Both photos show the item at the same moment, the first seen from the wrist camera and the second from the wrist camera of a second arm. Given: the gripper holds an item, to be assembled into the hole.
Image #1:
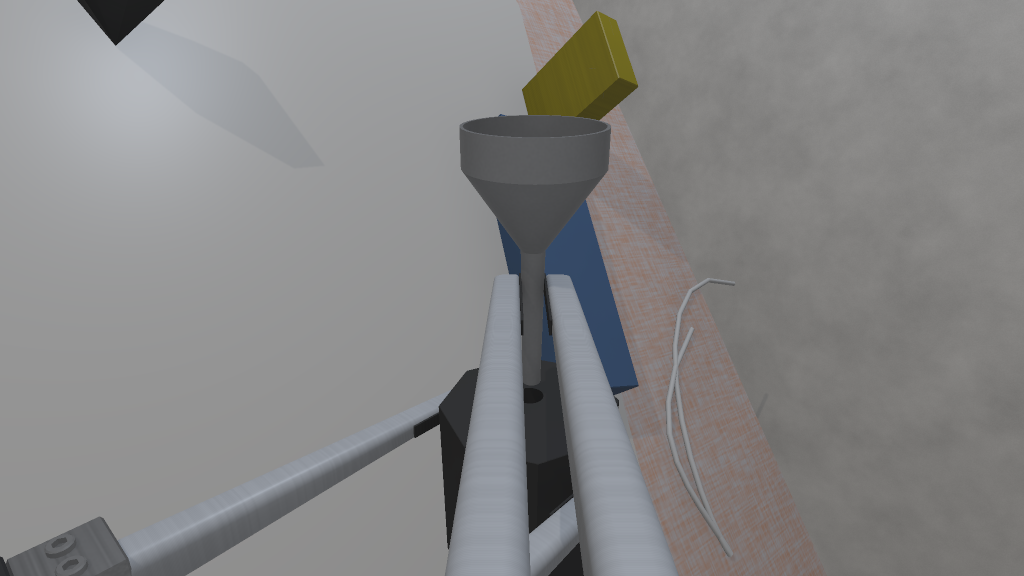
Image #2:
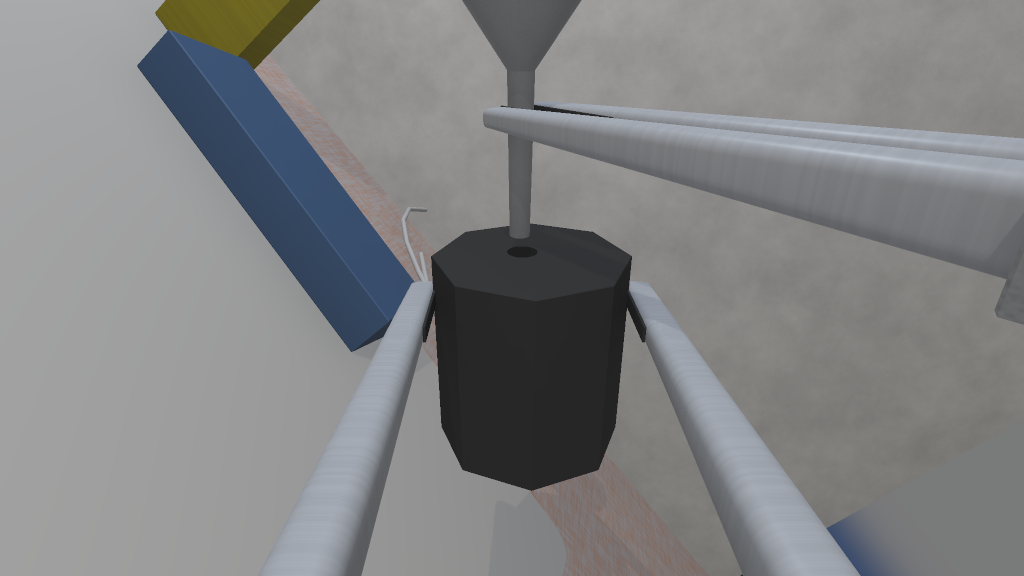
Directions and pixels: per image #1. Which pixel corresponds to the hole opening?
[529, 395]
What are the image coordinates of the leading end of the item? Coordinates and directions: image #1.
[531, 380]
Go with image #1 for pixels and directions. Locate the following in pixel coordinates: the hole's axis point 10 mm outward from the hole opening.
[530, 365]
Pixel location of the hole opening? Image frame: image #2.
[522, 251]
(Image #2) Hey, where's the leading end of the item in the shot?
[519, 235]
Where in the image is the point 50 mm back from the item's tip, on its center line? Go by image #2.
[521, 23]
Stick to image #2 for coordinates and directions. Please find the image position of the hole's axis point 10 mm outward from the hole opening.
[522, 214]
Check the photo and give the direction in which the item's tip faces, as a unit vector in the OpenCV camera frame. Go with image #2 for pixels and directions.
[0.00, 0.90, 0.43]
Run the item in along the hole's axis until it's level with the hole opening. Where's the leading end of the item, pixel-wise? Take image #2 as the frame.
[519, 249]
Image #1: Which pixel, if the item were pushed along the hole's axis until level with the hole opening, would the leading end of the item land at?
[531, 392]
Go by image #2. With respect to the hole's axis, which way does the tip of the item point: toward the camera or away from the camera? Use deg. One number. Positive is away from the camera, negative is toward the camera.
0.0
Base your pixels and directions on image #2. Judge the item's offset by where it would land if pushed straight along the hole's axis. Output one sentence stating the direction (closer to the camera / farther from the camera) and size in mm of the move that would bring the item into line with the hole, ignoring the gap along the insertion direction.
Move it 1.5 mm closer to the camera.
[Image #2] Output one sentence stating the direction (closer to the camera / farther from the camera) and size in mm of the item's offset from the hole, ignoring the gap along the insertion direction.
The item is 1.5 mm farther from the camera.
